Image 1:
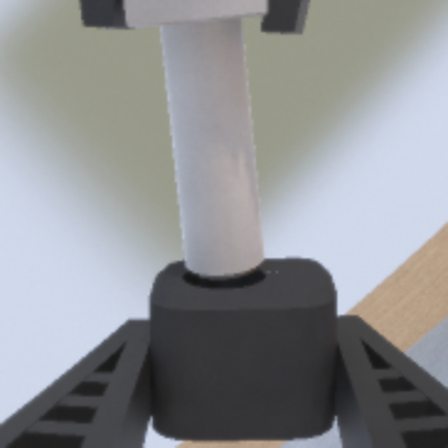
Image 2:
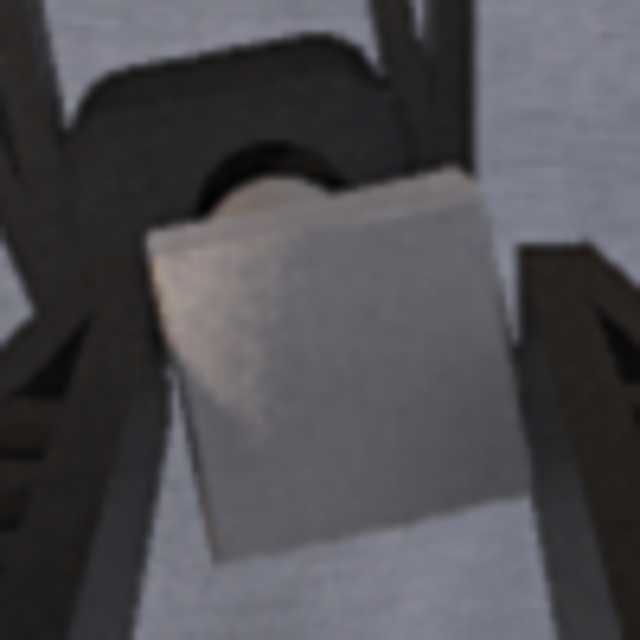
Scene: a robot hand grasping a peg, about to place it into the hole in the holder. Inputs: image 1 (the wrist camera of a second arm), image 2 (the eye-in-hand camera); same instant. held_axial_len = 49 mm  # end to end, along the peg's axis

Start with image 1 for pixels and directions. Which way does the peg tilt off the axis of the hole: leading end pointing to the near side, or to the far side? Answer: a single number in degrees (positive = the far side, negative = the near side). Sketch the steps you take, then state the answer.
If it were straight, the peg would be seen about 73° from end-on
It's seen about 69° from end-on
Its rear end leans 73 - 69 = 4° to the near side, so its leading end points to the far side
Final answer: 4

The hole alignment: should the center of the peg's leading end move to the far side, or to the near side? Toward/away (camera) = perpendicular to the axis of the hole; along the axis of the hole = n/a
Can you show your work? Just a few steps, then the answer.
Image 1: leading end at (225, 267), hole at (223, 276)
Image 2: leading end at (277, 251), hole at (274, 216)
Let g be the gap along the axis, d the offset away from image 1's camera, and s the offset to the right in image 1
s ≈ 0.3 mm
In image 1 it looks 1.5 mm out along the axis: 0.95 g + 0.3 d = 1.5
In image 2 it looks 2.8 mm out along the axis: 0.24 g + 0.96 d + 0.13 s = 2.8
Solving: g = 0.7 mm, d = 2.7 mm
Final answer: near side

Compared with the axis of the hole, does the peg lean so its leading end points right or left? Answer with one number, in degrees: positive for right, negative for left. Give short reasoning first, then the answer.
Leading end at (225, 267)
30 mm back along its center line: (206, 75)
If it were straight, that would be at (223, 72)
The difference has a component of 16.9 px left
At about 6.86 px/mm, that's 16.9 / 6.86 = 2.5 mm
Its rear end leans asin(2.5 / 30) = 5° that way, so its leading end points right
Final answer: 5
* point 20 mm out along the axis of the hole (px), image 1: (222, 146)
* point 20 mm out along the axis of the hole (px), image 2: (278, 284)
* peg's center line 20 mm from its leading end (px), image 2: (302, 295)
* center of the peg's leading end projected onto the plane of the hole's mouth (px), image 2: (277, 249)
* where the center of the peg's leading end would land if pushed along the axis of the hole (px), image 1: (225, 271)

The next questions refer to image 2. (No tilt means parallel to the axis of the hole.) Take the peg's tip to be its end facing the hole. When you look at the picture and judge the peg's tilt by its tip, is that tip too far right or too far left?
The tip is too far left.

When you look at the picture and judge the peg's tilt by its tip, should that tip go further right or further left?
The tip should go further right.

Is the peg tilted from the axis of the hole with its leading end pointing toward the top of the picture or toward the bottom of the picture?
down

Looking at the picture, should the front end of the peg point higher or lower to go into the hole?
higher
